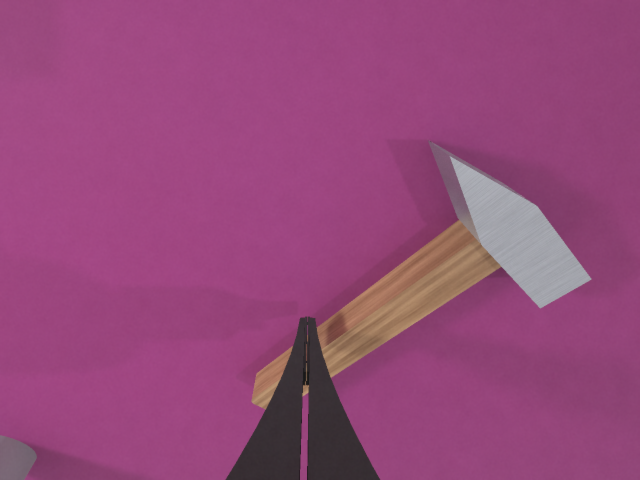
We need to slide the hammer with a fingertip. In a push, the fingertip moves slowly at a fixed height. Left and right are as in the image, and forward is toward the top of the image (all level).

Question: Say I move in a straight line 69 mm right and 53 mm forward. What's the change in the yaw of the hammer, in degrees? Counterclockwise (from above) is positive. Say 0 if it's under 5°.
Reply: 0
